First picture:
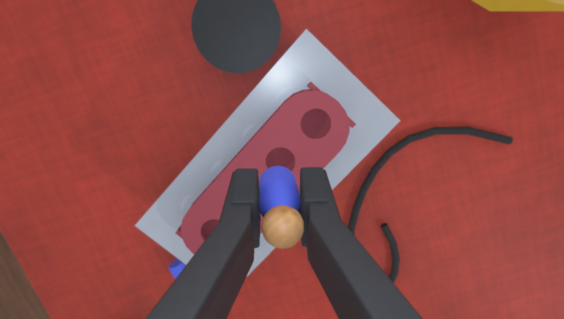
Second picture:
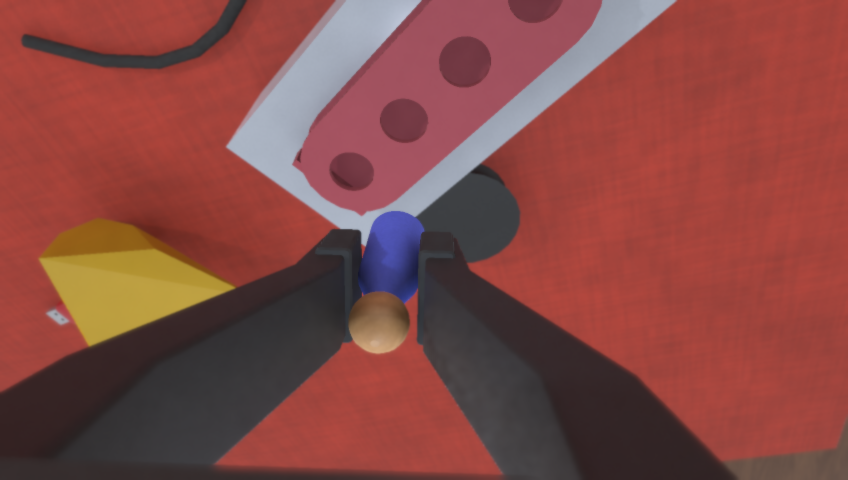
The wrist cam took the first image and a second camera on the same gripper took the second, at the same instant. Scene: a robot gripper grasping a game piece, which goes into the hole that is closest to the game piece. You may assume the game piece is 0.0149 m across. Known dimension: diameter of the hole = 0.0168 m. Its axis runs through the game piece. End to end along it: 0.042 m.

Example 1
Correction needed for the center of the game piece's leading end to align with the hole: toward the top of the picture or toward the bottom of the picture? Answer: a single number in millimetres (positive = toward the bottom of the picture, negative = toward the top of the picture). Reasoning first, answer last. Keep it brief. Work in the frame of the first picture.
Leading end at [277, 182], hole at [280, 161]
Gap along the axis ≈ 55.9 mm
Pushed straight in, it lands at [277, 152]
Its miss has a component of 9.4 px toward the top of the picture
Scale that way ≈ 1.73 px/mm
Offset = 9.4 / 1.73 = 5.4 mm
Final answer: 5.4
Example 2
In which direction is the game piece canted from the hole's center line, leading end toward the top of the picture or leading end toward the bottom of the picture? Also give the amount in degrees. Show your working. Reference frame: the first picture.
Leading end at [277, 182]
30 mm back along its center line: [281, 218]
If it were straight, that would be at [277, 210]
The difference has a component of 7.9 px toward the bottom of the picture
At about 2.87 px/mm, that's 7.9 / 2.87 = 2.8 mm
Its tail end leans asin(2.8 / 30) = 5° that way, so its leading end points toward the top of the picture
Final answer: up, 5°
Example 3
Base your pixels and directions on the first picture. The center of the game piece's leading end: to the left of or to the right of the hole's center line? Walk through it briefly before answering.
Leading end at [277, 182], hole at [280, 161]
Gap along the axis ≈ 55.9 mm
Pushed straight in, it lands at [277, 152]
Its miss has a component of 3.0 px left
Scale that way ≈ 1.78 px/mm
Offset = 3.0 / 1.78 = 1.7 mm
Final answer: left
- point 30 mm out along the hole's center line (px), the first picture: [281, 177]
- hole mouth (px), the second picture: [404, 121]
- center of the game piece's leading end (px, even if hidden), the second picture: [397, 233]
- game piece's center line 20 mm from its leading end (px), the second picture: [388, 278]
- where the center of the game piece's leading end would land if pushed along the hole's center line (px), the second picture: [408, 135]
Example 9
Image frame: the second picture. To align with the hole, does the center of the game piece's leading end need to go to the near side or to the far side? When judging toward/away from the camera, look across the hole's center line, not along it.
near side
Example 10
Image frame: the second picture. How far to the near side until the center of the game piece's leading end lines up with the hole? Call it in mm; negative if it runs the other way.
5.3
